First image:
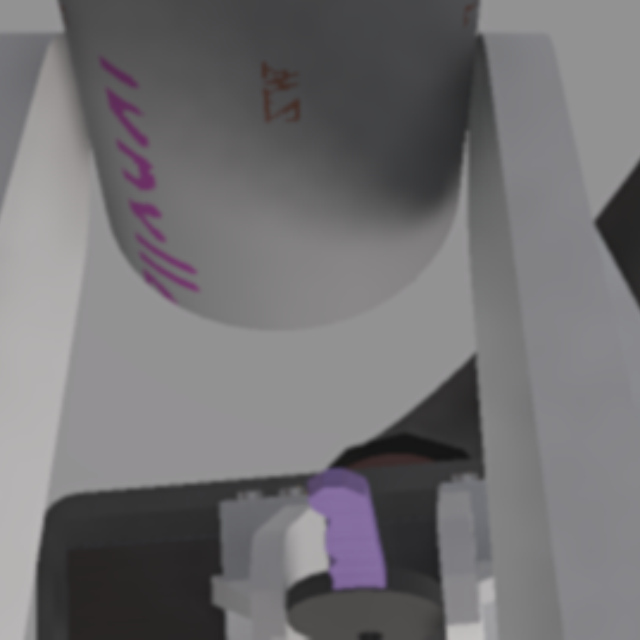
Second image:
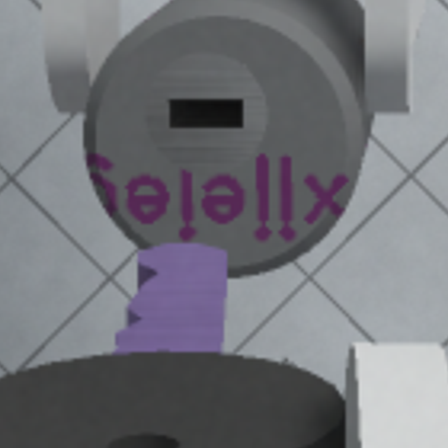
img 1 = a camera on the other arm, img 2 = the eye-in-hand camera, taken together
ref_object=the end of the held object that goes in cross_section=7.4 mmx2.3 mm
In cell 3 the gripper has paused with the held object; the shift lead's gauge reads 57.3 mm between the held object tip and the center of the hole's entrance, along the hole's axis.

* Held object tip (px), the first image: (333, 478)
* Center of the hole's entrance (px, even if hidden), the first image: (265, 216)
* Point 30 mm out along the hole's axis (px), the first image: (278, 381)
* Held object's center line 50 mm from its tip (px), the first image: (369, 624)
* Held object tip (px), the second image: (182, 257)
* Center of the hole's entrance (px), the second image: (206, 114)
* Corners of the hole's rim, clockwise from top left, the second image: (168, 99), (243, 99), (243, 128), (169, 128)
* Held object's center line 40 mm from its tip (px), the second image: (154, 415)
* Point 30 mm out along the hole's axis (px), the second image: (165, 167)
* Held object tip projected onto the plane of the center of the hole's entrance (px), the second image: (256, 130)
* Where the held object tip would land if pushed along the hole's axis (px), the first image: (328, 199)

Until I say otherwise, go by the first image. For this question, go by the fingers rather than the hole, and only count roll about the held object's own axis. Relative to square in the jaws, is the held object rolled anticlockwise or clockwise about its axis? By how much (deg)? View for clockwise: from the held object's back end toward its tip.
Anticlockwise, 2.3°

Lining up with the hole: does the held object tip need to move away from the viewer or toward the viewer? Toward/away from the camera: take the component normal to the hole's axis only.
Toward

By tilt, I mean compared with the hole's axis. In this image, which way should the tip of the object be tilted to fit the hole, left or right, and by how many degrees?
Right, 5.7 degrees

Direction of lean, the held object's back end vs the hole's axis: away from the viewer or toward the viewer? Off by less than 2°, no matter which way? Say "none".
none

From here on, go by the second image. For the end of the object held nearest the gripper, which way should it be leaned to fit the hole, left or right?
left

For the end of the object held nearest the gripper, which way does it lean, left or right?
right
